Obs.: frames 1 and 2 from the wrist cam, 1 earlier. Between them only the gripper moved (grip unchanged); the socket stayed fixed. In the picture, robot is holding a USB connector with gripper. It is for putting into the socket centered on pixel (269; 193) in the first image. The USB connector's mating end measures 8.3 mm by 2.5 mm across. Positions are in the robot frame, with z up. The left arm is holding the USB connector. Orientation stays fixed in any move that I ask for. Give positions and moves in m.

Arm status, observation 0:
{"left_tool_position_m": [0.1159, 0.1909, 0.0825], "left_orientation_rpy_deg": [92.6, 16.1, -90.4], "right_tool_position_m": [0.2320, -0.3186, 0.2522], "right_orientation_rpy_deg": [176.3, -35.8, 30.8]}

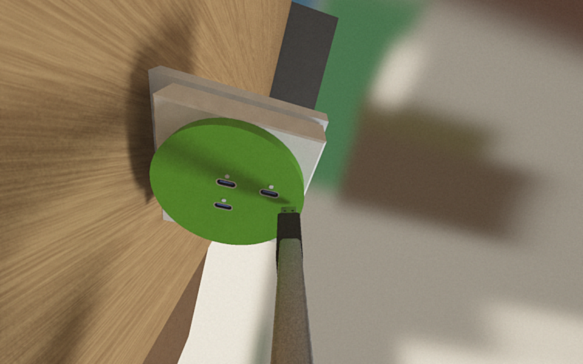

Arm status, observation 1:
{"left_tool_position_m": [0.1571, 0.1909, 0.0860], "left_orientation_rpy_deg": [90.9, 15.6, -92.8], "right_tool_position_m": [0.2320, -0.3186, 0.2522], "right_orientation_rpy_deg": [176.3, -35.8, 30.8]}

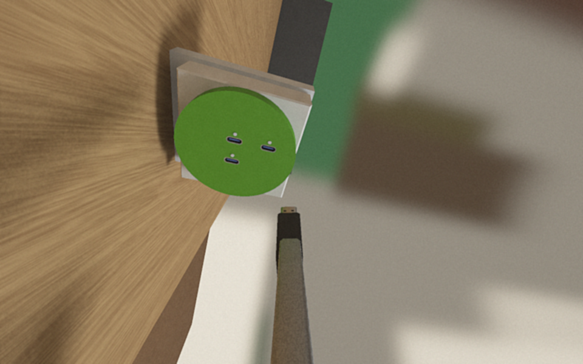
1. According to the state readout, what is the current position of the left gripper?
[0.1571, 0.1909, 0.0860]
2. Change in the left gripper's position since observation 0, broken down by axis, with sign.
[0.0412, 0.0000, 0.0035]
